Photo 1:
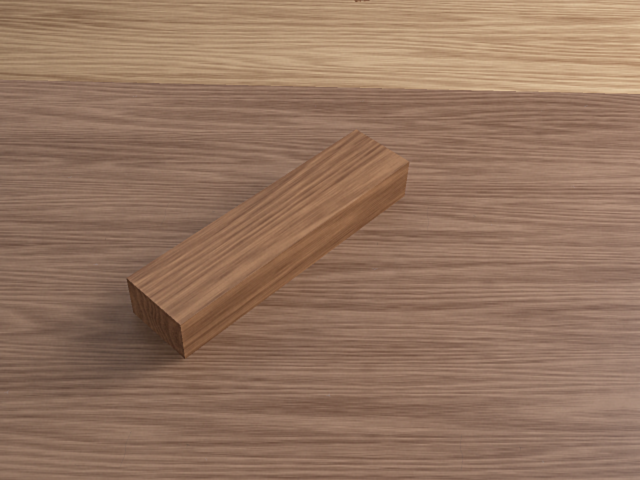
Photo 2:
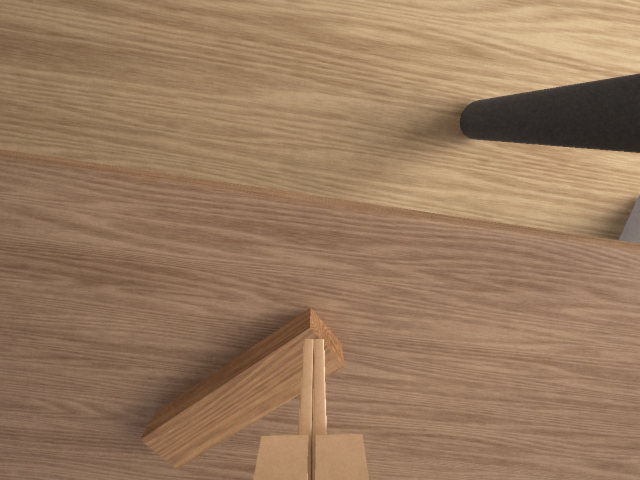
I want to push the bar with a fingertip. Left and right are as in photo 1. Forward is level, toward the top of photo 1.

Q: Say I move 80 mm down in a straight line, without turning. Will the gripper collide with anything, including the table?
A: No
